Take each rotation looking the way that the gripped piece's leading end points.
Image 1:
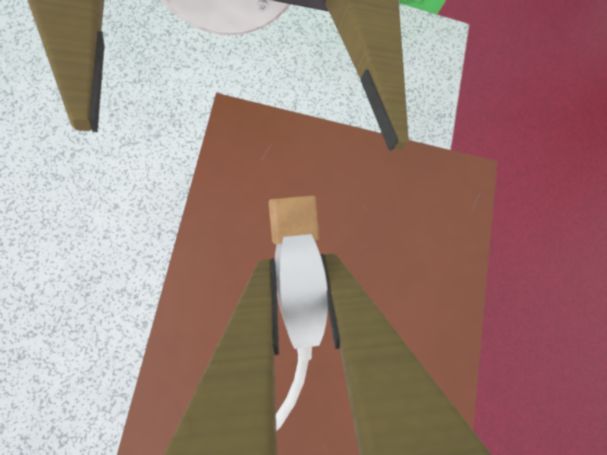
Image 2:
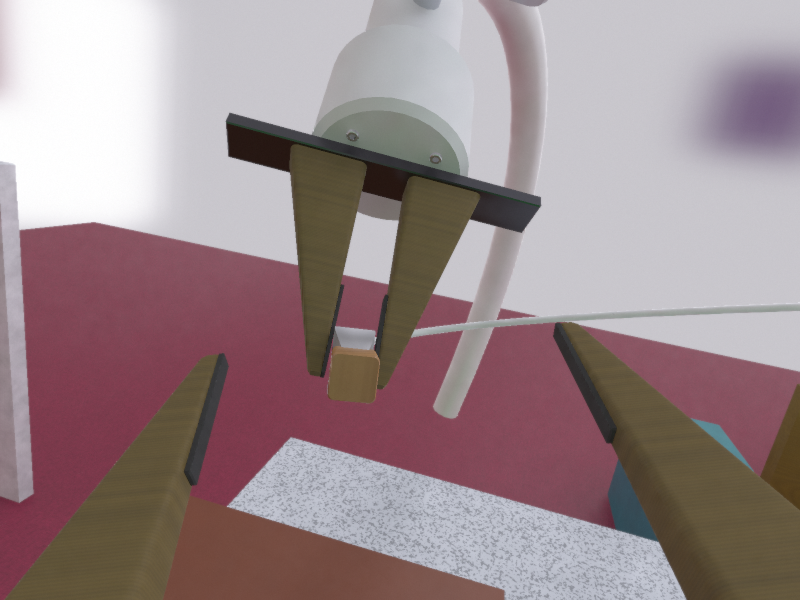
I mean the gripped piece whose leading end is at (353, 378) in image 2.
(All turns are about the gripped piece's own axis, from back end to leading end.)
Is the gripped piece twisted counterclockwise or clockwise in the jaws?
clockwise

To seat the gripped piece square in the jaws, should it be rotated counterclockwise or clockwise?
counterclockwise
